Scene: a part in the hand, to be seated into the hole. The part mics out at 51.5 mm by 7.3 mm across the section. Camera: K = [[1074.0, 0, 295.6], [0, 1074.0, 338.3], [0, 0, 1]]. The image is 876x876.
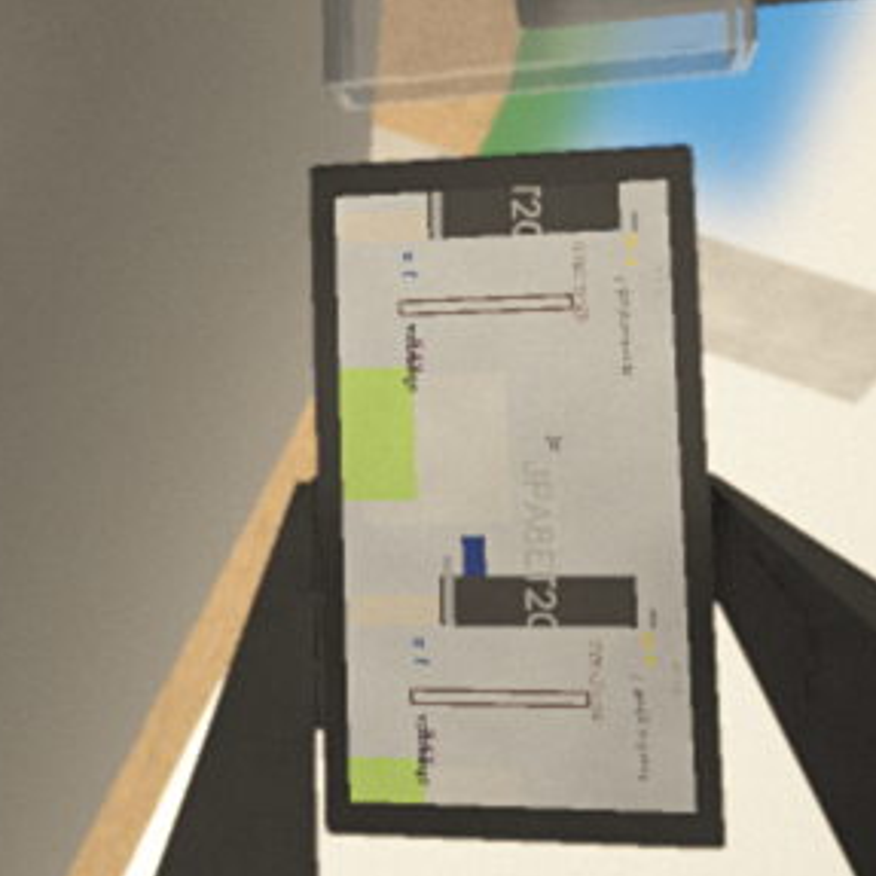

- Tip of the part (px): (494, 159)
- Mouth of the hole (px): (531, 79)
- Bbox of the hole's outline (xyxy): [341, 48, 738, 105]
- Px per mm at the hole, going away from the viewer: 2.2
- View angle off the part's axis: 77 degrees
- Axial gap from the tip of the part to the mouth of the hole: 12 mm
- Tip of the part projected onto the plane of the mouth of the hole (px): (492, 76)

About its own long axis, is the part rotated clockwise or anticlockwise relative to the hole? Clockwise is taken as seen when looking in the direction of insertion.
Clockwise

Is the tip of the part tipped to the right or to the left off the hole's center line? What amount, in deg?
0 degrees

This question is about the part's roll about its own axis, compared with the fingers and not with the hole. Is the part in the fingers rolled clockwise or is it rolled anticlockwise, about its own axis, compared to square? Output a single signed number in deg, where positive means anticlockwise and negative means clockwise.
8
